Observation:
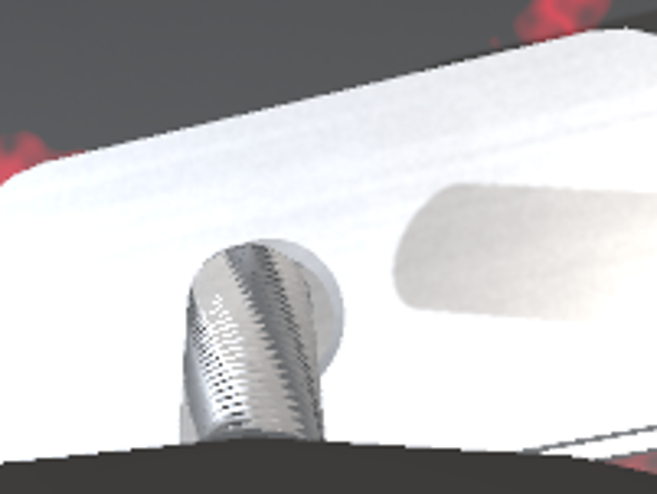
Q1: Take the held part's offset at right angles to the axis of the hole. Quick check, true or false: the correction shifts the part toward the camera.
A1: False

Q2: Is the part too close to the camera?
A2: Yes.

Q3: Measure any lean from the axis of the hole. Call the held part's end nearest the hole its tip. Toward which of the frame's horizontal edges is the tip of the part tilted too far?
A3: Toward the top edge

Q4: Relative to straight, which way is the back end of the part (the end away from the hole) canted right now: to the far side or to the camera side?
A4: Camera side

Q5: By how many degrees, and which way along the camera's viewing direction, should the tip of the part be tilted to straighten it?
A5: 25.5° toward the camera
